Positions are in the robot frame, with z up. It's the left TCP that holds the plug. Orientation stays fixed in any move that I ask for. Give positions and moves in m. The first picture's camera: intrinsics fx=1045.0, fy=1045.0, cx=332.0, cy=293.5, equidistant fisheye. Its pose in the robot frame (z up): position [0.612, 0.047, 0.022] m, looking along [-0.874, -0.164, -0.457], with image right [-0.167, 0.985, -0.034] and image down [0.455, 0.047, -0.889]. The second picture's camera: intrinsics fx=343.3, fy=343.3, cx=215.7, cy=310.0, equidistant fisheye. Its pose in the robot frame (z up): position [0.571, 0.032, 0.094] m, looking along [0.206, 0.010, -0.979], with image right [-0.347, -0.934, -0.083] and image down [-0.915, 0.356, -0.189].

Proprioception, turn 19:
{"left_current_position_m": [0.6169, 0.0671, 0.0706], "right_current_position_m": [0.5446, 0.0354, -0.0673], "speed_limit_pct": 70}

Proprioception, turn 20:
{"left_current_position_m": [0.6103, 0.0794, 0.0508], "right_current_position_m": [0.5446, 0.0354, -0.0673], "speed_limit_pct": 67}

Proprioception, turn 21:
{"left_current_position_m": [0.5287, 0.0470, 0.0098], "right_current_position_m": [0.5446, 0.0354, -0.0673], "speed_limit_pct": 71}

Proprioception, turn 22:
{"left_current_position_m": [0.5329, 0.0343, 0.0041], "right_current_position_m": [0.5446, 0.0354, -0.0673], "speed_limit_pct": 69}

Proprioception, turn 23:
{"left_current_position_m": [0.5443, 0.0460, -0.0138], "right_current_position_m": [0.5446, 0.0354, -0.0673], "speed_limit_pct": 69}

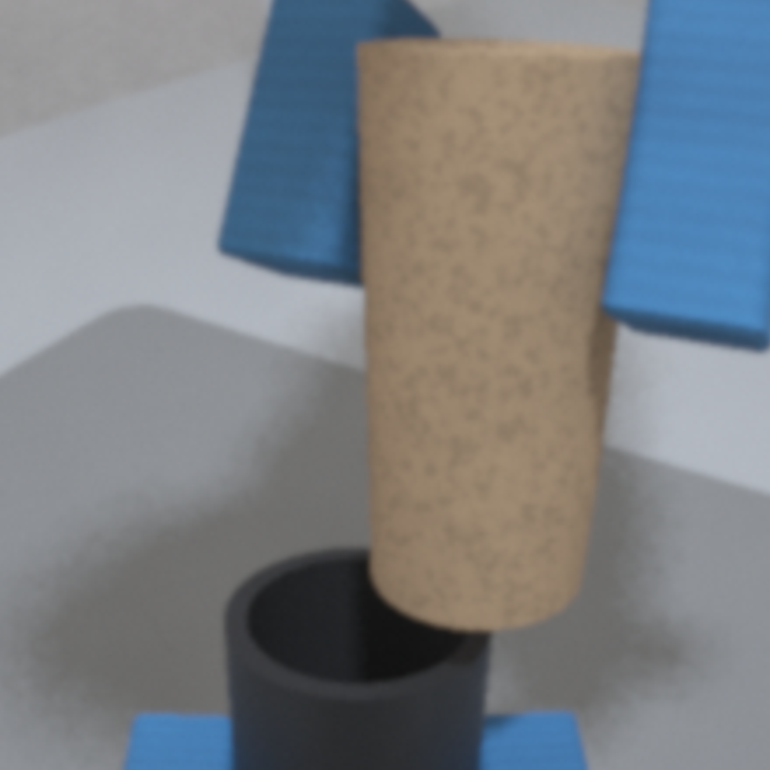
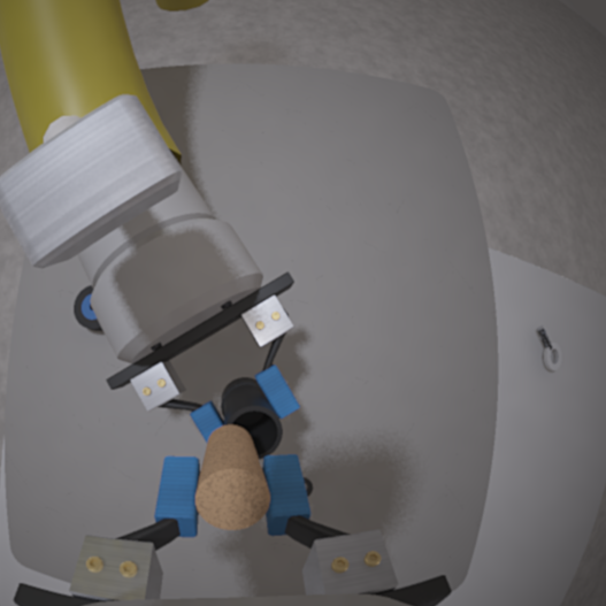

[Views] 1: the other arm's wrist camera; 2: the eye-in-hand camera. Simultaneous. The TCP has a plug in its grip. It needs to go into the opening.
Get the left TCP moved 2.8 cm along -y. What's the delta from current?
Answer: [0.0000, -0.0280, 0.0000]

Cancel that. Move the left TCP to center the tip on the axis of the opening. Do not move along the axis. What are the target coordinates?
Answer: [0.5435, 0.0360, -0.0139]

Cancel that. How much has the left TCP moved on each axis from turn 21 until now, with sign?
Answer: [0.0156, -0.0010, -0.0236]
